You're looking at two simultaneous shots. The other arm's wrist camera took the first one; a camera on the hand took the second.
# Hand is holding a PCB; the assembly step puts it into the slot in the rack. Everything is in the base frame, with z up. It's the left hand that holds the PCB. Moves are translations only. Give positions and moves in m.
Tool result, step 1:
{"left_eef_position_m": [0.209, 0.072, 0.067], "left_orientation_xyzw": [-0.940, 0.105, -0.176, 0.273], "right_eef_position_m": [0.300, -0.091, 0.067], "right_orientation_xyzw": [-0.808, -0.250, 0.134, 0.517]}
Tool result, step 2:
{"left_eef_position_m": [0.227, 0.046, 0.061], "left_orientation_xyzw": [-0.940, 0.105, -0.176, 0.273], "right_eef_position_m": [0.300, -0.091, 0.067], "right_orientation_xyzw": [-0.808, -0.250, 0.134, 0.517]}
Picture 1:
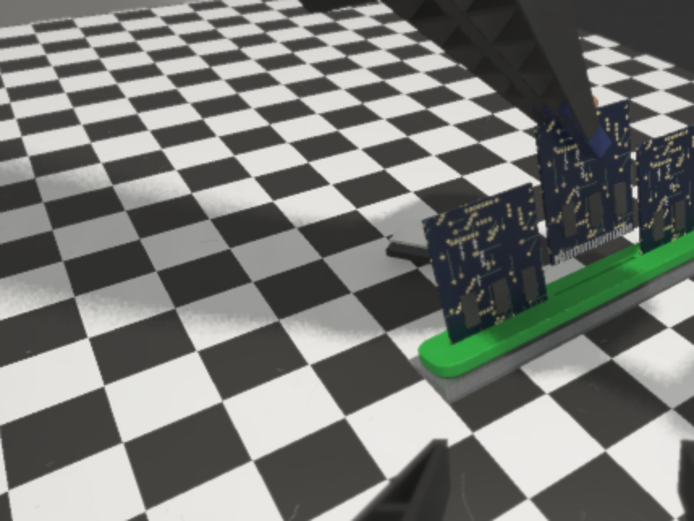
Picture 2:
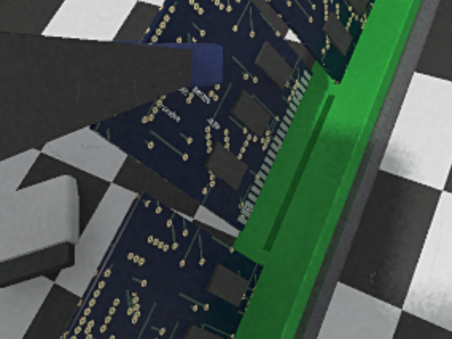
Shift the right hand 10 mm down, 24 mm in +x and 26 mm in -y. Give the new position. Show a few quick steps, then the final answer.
Now at [0.300, -0.091, 0.067]
Move by [0.024, -0.026, -0.010]
x: 0.300 + 0.024 = 0.324
y: -0.091 - 0.026 = -0.117
z: 0.067 - 0.010 = 0.057
Answer: [0.324, -0.117, 0.057]
